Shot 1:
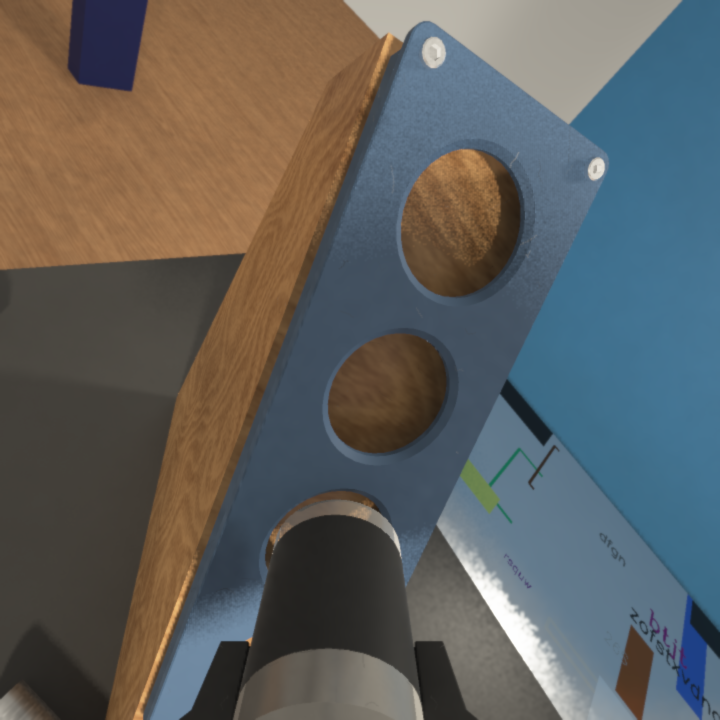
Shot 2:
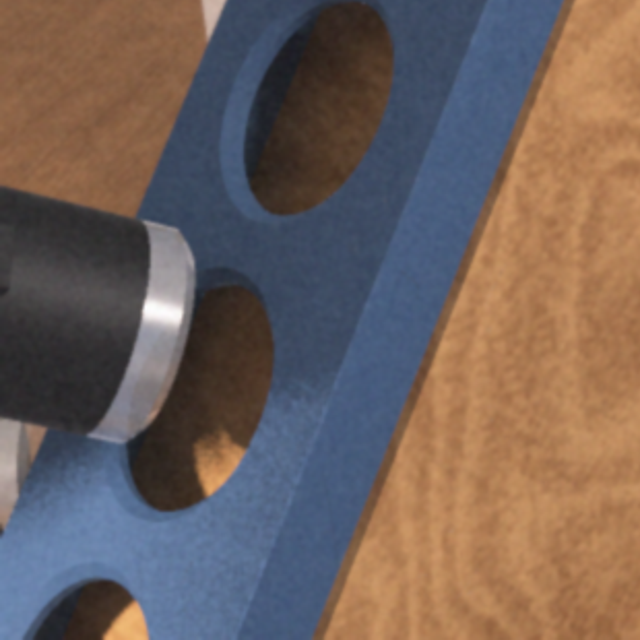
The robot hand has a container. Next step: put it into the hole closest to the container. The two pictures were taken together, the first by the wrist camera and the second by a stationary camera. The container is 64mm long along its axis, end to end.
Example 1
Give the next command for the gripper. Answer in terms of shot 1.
Tilt the container's tail end 19° right and 7° away from the camera, pivoting on its leading end. Shift the container 2 mm left and 6 mm away from the camera. Then guide it straight in.
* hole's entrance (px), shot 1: [329, 548]
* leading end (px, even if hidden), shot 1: [337, 546]
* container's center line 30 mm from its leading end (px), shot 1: [332, 655]
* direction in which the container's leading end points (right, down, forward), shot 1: [0.00, -0.32, 0.95]
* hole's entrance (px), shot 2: [186, 392]
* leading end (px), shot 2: [158, 337]
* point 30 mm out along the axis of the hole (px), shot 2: [26, 338]
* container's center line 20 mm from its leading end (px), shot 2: [31, 308]
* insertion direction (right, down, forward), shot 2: [0.64, 0.38, 0.67]
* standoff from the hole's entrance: 7 mm
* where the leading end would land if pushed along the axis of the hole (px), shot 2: [193, 350]
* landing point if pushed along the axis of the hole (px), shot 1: [329, 529]

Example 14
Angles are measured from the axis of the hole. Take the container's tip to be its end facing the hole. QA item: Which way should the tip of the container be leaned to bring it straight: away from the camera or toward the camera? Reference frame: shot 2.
The tip should be leaned 19° away from the camera.

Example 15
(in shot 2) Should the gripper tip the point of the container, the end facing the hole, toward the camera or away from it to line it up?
Away from it
